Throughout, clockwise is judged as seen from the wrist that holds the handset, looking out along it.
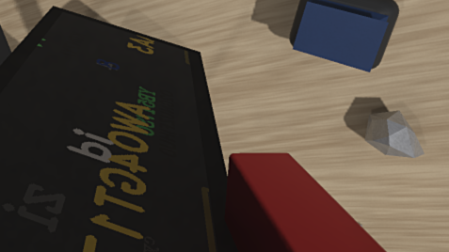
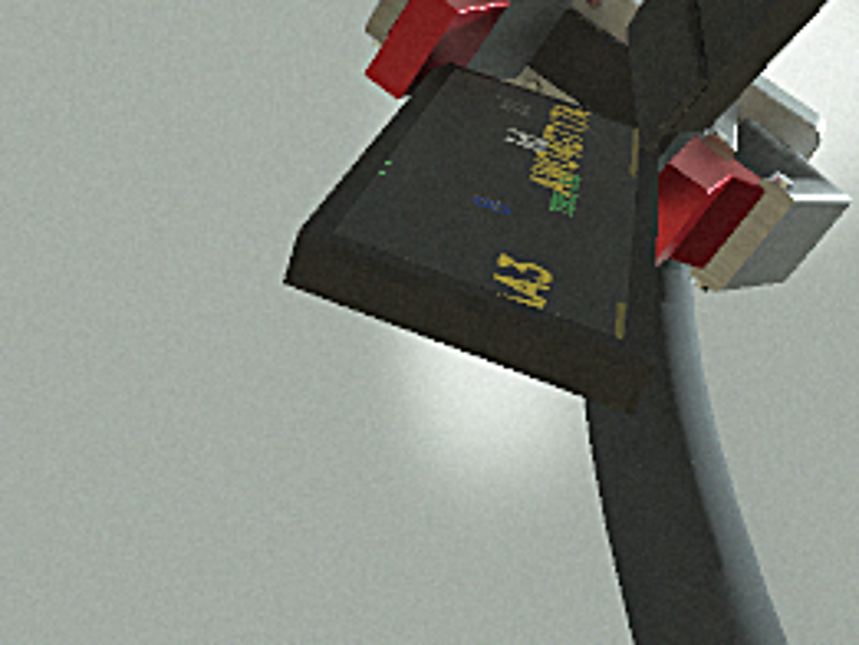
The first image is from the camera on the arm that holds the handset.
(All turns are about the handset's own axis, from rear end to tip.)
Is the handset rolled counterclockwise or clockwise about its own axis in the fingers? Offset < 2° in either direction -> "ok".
clockwise
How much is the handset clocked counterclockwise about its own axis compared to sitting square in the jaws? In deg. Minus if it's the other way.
-15.6
